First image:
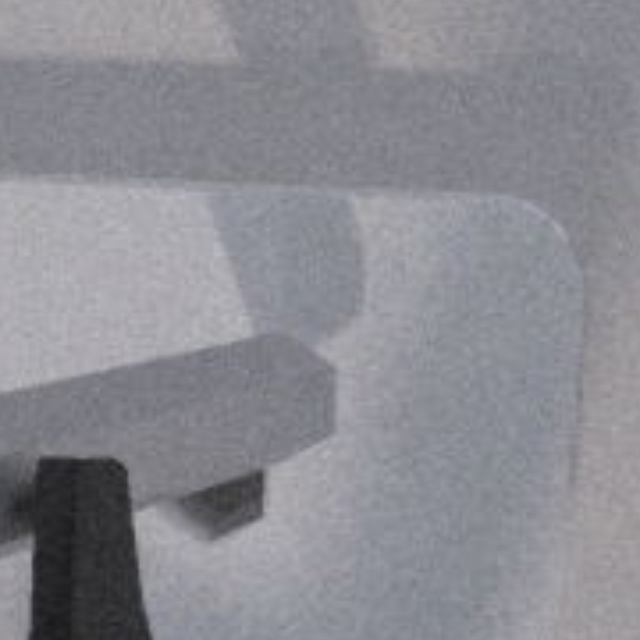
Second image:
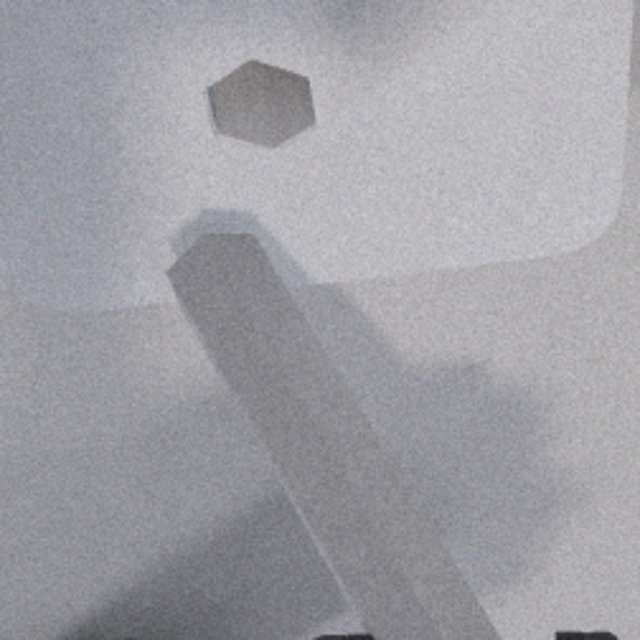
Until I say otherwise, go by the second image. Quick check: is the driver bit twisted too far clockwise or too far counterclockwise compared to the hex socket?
counterclockwise
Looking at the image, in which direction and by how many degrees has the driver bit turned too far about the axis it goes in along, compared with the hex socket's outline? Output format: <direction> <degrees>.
counterclockwise 3
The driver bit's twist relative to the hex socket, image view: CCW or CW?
CCW
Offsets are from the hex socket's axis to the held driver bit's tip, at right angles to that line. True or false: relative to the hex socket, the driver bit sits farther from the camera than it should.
True
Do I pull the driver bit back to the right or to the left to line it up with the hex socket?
right
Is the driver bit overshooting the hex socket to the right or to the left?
left
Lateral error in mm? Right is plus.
-5.6 mm
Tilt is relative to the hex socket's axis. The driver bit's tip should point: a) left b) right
b
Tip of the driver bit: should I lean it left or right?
Right.
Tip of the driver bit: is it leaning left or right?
Left.
